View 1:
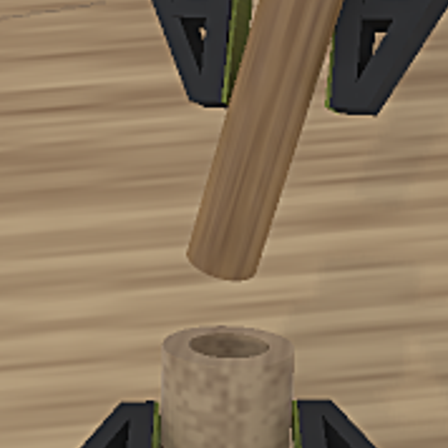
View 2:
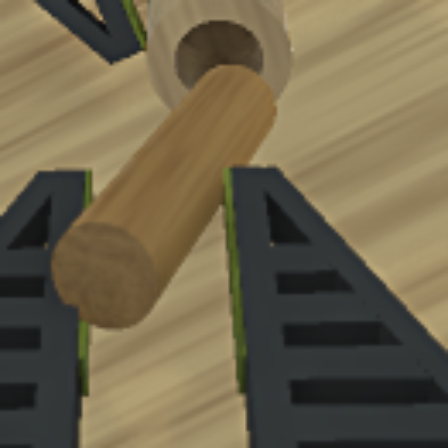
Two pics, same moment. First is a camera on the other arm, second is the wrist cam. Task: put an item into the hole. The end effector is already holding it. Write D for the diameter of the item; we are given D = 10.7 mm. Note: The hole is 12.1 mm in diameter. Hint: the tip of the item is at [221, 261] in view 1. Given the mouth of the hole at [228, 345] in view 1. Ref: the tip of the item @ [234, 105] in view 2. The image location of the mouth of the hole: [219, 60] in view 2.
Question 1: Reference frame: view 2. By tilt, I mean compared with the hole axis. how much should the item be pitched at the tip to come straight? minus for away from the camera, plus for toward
+10°

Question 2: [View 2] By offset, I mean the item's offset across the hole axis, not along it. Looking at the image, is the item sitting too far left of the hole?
No

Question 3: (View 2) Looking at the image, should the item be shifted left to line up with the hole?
Yes

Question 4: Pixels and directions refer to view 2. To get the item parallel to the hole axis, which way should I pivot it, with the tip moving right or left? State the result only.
left

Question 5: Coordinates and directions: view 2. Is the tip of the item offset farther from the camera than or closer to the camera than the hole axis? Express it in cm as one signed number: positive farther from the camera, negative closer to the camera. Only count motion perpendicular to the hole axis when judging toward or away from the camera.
-0.02
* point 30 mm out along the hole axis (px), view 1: [236, 146]
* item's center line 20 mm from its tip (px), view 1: [258, 140]
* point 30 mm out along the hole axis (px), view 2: [229, 183]
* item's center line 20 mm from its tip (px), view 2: [188, 166]
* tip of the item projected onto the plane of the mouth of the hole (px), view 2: [230, 58]
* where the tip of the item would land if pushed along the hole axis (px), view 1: [218, 344]

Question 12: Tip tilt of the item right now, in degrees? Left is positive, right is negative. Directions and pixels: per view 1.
+13°

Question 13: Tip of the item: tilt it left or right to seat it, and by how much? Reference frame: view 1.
Right by 13°

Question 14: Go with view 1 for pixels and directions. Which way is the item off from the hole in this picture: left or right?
left

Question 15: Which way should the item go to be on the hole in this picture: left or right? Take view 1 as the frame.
right
